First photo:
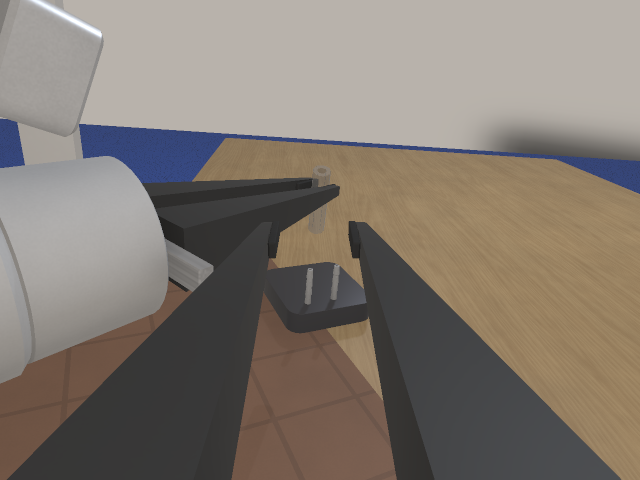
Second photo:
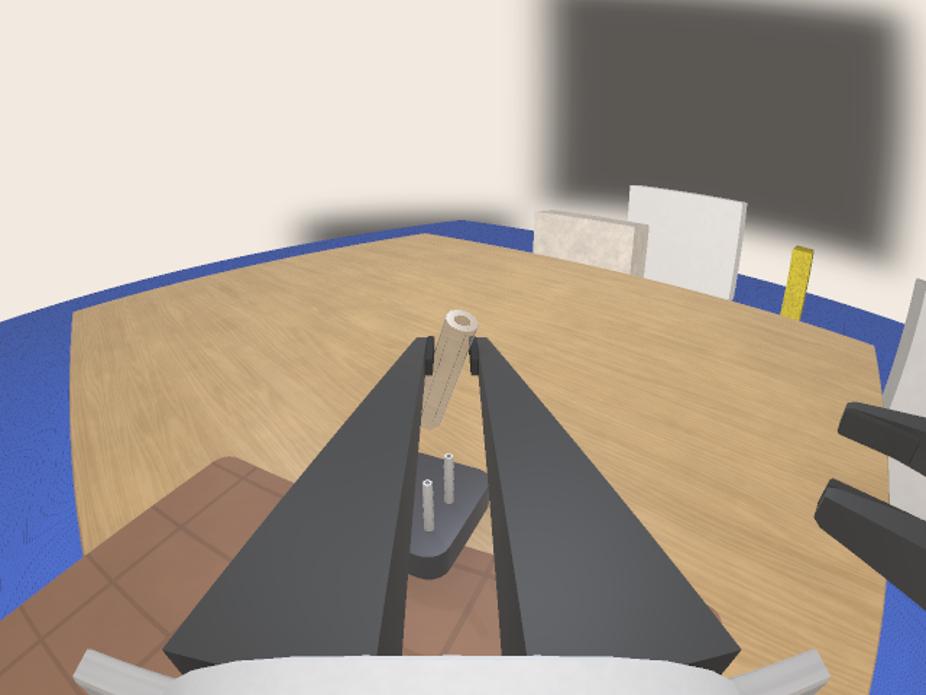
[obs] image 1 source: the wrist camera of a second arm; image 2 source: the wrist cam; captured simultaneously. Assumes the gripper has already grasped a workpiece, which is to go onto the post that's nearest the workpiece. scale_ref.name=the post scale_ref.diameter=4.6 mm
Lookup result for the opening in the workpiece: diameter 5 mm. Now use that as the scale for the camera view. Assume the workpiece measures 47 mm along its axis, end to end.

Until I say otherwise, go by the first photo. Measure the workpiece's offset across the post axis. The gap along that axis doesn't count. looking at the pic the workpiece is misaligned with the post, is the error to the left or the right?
to the right

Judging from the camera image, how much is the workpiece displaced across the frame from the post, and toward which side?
1.6 mm toward the right

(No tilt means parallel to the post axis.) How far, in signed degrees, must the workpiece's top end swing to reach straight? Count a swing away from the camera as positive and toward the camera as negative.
+23°

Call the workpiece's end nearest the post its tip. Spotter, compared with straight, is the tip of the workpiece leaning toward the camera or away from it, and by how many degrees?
Away from the camera, 23°

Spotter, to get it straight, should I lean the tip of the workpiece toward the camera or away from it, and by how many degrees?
Toward the camera, 23°
